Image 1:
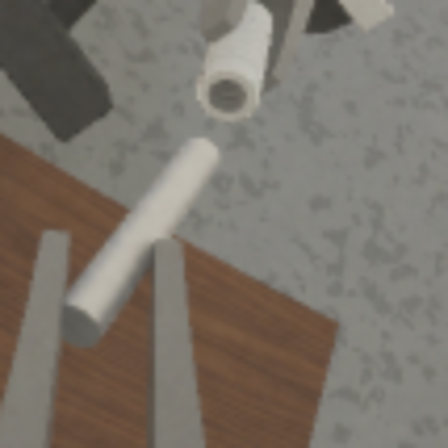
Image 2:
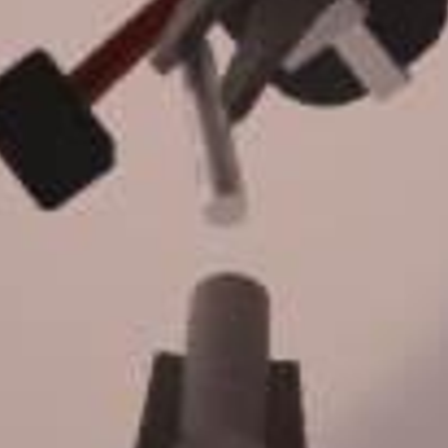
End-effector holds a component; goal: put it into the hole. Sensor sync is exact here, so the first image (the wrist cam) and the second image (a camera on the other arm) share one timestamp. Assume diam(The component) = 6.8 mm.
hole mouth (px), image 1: x=227, y=96
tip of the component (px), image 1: x=199, y=156
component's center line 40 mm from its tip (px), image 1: x=91, y=304
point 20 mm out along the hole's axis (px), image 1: x=210, y=162
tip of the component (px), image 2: x=226, y=211
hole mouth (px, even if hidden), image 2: x=230, y=301
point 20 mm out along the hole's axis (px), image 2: x=235, y=214
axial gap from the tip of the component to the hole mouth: 18.9 mm
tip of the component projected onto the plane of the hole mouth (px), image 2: x=220, y=293
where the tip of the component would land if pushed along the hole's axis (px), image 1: x=216, y=94
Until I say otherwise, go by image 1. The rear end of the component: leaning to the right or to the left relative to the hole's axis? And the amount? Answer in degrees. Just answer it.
left, 12°
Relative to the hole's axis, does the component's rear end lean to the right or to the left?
left
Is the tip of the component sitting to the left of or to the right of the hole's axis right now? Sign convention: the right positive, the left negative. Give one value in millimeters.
-2.0
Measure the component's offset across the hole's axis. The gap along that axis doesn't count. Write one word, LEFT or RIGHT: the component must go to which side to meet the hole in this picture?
RIGHT
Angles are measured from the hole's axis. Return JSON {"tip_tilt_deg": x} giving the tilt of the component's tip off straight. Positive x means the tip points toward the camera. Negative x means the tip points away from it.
{"tip_tilt_deg": -3}
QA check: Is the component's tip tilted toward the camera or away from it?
The tip is tilted 3° away from the camera.
